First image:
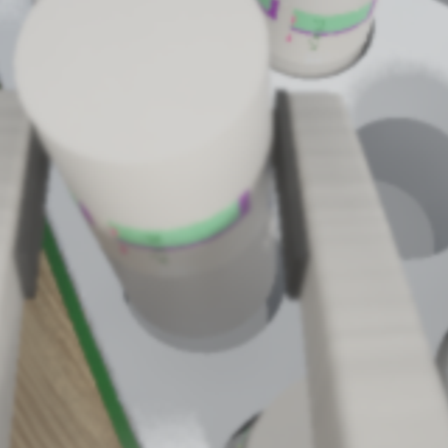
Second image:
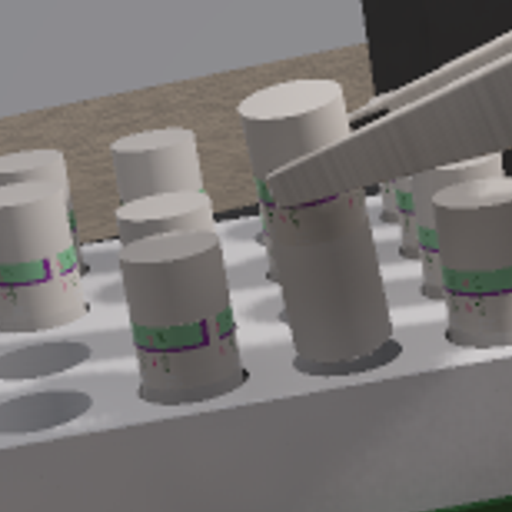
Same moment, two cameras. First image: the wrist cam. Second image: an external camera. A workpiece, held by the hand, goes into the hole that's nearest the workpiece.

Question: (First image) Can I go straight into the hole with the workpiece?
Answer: Not yet. Tilt the workpiece's top 7° right, pivoting on its leading end. Then guide it straight in.
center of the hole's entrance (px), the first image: (203, 272)
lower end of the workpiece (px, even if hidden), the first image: (198, 266)
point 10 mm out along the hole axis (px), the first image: (206, 255)
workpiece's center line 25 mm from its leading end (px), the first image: (183, 210)
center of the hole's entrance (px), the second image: (347, 355)
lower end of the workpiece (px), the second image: (344, 341)
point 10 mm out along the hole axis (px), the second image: (342, 319)
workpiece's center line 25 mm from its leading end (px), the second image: (325, 254)
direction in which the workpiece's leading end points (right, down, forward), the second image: [0.18, 0.89, 0.42]
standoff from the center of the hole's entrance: 4 mm
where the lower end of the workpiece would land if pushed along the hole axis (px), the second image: (346, 357)
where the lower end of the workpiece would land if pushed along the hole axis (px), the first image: (197, 273)
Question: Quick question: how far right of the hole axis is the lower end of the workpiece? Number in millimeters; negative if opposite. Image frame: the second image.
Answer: 0
